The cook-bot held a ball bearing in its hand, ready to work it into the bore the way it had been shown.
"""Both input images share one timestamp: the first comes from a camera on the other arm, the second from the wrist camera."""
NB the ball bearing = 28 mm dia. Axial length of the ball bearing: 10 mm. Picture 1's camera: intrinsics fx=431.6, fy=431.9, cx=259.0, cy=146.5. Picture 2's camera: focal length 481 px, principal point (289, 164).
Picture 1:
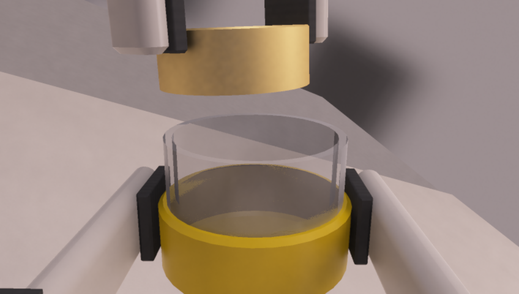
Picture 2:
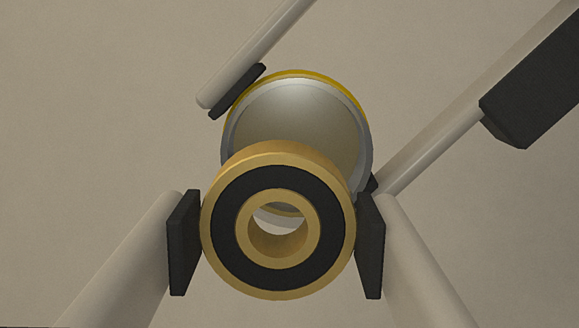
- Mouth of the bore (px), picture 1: (255, 133)
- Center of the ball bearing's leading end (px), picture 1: (235, 84)
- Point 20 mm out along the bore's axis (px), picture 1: (256, 13)
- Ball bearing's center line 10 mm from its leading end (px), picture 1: (232, 29)
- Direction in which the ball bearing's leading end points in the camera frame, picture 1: [0.03, 0.96, 0.26]
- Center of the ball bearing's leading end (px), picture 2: (279, 209)
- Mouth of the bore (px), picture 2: (296, 155)
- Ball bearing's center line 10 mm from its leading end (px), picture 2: (277, 229)
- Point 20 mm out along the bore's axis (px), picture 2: (297, 177)
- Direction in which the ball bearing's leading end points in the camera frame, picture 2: [0.00, -0.26, 0.97]
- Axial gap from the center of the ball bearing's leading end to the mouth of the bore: 7 mm
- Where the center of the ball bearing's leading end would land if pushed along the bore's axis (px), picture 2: (280, 199)
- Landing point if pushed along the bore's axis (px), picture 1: (235, 120)
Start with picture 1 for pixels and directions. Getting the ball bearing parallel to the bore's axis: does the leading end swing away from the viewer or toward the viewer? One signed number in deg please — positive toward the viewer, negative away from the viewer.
-2
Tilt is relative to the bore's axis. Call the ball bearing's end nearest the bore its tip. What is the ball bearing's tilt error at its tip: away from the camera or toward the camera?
The tip is off by 2° toward the camera.
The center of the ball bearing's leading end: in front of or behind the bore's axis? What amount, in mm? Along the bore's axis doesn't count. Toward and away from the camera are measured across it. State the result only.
9 mm behind
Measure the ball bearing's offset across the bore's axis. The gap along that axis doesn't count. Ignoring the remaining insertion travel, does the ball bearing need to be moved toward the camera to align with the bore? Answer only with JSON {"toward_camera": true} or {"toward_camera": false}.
{"toward_camera": true}
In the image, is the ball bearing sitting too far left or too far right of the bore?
Left
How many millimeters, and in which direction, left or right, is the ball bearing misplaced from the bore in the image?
4 mm, left
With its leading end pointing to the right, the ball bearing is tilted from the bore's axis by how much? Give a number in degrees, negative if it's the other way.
2
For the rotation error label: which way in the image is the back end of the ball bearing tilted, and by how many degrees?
Left, 2°
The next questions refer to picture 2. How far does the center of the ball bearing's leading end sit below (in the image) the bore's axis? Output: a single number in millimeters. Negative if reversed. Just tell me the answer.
9
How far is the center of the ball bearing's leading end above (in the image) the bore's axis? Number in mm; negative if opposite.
-9
